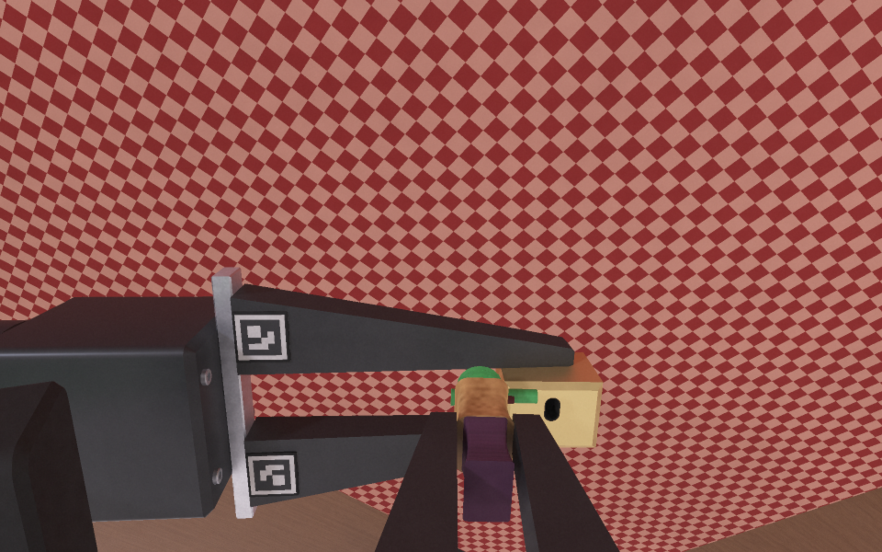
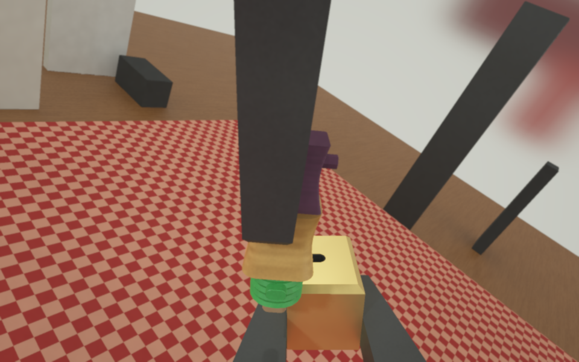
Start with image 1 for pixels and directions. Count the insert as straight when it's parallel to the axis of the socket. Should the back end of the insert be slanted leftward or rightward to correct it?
It should be slanted rightward.
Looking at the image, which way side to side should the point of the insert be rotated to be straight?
Left
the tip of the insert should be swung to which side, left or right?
left
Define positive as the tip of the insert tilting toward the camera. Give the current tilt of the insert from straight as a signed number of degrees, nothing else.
4.3
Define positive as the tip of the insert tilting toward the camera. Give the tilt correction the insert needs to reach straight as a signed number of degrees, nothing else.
-4.3
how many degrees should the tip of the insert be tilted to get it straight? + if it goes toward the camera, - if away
-4.3°
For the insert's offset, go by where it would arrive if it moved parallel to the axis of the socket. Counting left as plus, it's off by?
19 mm
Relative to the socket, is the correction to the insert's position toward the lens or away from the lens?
Away from the lens
